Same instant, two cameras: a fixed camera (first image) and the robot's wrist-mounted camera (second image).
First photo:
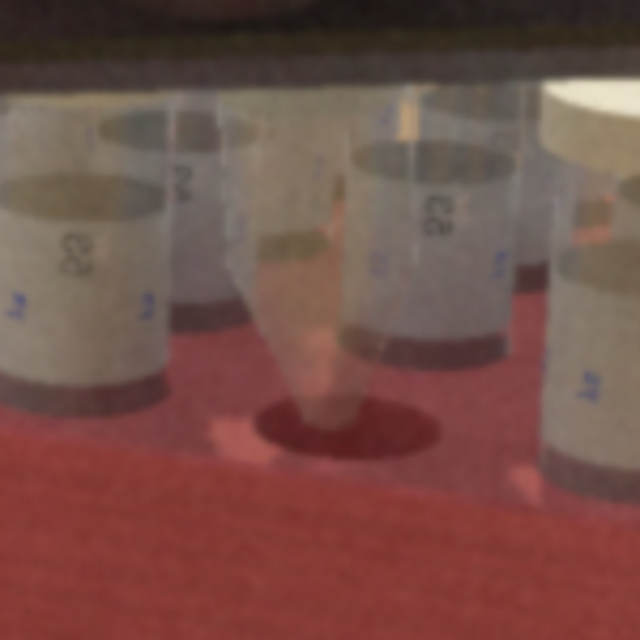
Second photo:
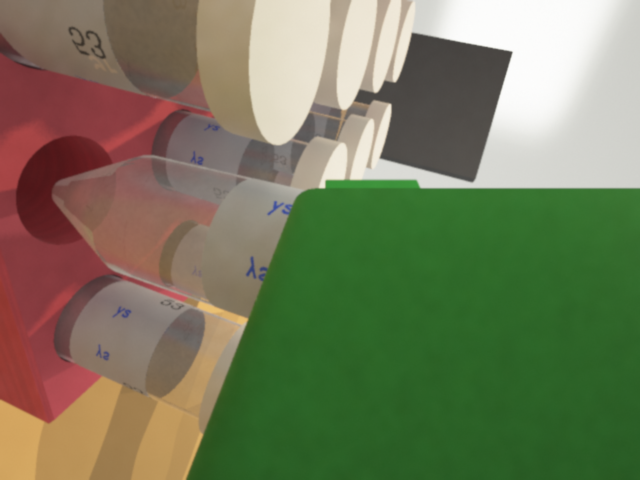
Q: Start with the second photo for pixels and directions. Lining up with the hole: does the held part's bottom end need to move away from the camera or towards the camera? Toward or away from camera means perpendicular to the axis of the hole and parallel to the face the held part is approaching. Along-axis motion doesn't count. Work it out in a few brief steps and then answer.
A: The second photo: tip at [65, 192], hole at [72, 191]
The first photo: tip at [330, 420], hole at [347, 426]
Let g be the gap along the axis, d the offset away from the second photo's camera, and s the offset downward in the second photo
s ≈ 0.7 mm
In the second photo it looks -1.1 mm out along the axis: 0.71 g + 0.71 d = -1.1
In the first photo it looks -2.1 mm across the axis (right is positive): 0.79 d + 0.62 s = -2.1
Solving: g = 1.7 mm, d = -3.2 mm
Answer: Away
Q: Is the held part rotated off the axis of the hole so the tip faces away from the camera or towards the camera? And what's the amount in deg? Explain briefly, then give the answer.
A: If it were straight, the held part would be seen about 44° from end-on
It's seen about 39° from end-on
Its tail end leans 44 - 39 = 5° towards the camera, so its tip points away from the camera
Answer: Away, 5°
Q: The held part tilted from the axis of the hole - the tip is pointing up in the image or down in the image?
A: Down
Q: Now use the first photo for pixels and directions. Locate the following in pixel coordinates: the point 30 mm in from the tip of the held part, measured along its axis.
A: [319, 189]
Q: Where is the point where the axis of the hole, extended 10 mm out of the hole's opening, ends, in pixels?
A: [350, 351]
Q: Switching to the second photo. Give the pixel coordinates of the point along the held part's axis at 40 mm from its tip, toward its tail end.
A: [231, 241]
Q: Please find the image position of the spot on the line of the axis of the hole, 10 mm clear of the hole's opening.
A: [110, 204]
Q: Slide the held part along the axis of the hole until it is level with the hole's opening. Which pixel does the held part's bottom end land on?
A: [59, 190]
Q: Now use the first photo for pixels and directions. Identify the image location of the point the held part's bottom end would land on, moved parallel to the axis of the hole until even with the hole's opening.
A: [330, 432]
